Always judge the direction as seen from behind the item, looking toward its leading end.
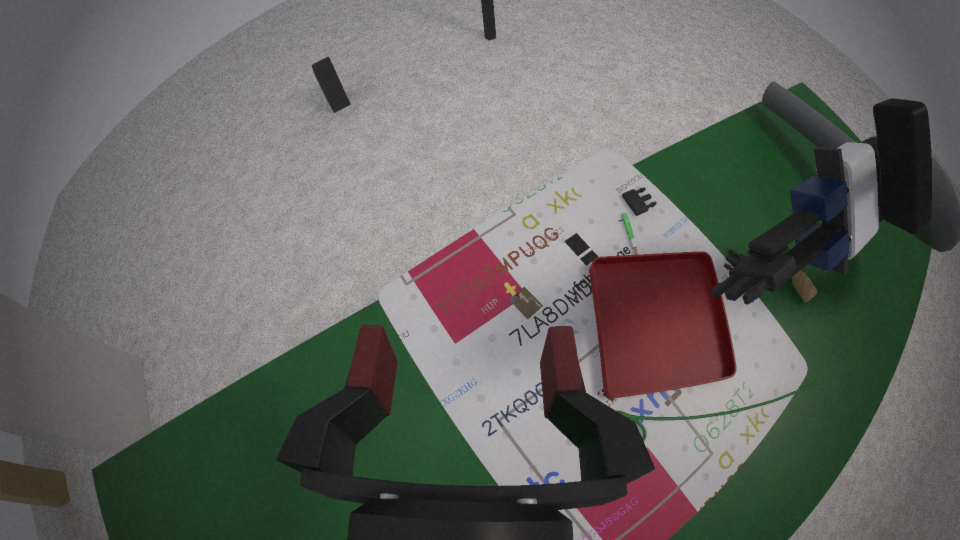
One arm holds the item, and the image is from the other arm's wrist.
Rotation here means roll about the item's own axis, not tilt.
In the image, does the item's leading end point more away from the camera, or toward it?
toward

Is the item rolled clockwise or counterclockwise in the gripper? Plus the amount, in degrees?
14° clockwise

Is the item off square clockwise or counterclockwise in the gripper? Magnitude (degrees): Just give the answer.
14° clockwise
